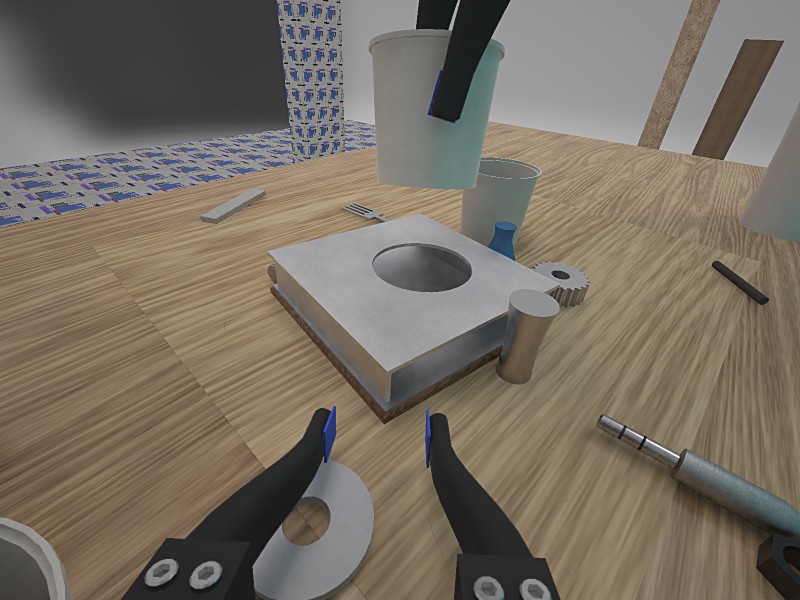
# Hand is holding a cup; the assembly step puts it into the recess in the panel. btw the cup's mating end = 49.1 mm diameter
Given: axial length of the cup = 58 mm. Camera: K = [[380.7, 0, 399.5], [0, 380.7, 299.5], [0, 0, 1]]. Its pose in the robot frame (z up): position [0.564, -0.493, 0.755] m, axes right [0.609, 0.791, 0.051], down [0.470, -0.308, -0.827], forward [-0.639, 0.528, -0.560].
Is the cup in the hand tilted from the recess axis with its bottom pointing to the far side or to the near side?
Near side
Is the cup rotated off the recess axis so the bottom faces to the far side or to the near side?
Near side
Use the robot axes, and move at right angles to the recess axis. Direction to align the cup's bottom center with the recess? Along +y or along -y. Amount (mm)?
+y, 2.5 mm
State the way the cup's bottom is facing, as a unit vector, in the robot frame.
[0.18, -0.14, -0.97]
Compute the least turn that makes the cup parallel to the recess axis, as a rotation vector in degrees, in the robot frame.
[8, 10, 0]
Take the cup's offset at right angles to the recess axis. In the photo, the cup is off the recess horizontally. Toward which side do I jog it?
The right side
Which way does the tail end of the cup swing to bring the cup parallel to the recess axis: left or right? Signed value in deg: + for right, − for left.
1
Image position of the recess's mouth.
(422, 265)
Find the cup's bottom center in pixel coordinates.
(426, 184)
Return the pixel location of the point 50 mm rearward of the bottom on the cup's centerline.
(434, 70)
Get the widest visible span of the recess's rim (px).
100 px
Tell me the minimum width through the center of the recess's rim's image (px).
48 px
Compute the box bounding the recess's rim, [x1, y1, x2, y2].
[372, 243, 472, 292]
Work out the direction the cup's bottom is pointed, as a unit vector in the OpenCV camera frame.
[-0.05, 0.93, 0.36]
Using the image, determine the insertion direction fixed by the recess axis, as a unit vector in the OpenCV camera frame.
[-0.05, 0.83, 0.56]
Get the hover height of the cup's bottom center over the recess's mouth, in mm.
47.1 mm
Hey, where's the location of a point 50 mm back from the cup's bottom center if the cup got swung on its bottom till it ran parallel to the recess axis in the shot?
(436, 68)
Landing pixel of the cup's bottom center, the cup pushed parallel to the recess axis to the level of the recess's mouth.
(418, 266)
